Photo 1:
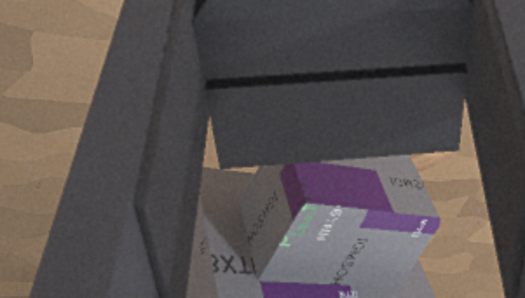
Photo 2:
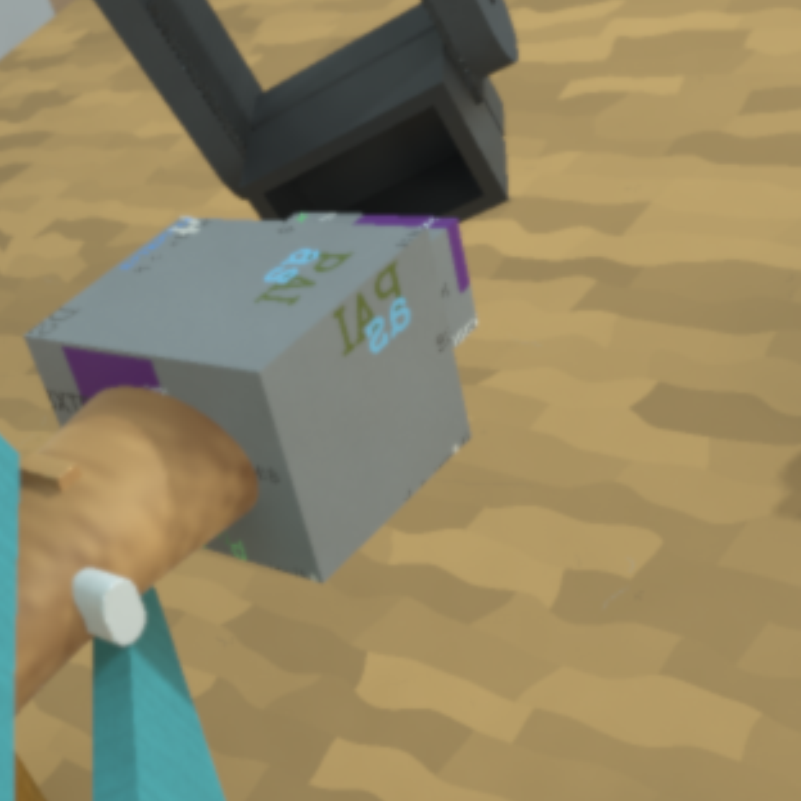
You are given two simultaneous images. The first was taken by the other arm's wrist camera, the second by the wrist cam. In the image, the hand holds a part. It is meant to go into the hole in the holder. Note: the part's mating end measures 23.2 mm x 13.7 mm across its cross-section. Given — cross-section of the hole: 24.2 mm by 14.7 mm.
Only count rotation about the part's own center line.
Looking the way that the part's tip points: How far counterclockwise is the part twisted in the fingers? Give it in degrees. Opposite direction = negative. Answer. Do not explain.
-6
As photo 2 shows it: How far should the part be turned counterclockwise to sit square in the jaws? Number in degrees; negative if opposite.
+6
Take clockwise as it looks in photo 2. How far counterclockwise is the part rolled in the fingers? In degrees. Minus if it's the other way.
-6
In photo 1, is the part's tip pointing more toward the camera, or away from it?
toward
